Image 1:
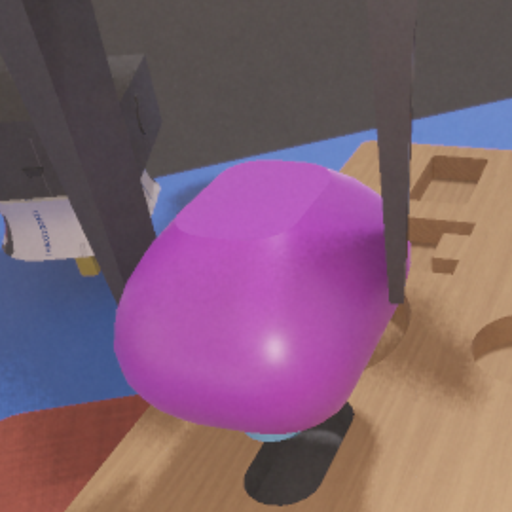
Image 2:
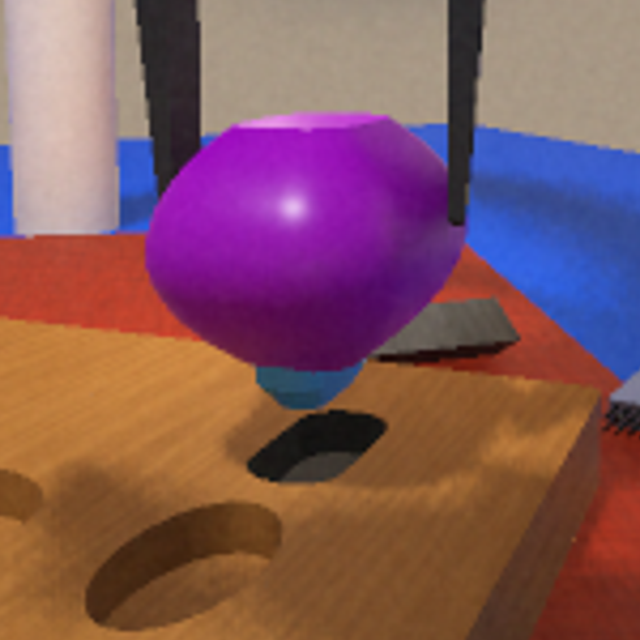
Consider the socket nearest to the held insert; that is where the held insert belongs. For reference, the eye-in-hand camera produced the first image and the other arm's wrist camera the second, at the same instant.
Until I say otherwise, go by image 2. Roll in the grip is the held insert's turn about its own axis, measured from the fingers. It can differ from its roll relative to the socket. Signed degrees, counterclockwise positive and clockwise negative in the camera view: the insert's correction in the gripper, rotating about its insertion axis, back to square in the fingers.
14°
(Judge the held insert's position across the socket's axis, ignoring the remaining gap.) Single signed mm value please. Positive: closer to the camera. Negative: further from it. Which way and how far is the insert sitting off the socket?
0.9
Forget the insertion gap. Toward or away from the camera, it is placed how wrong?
Too much toward the camera
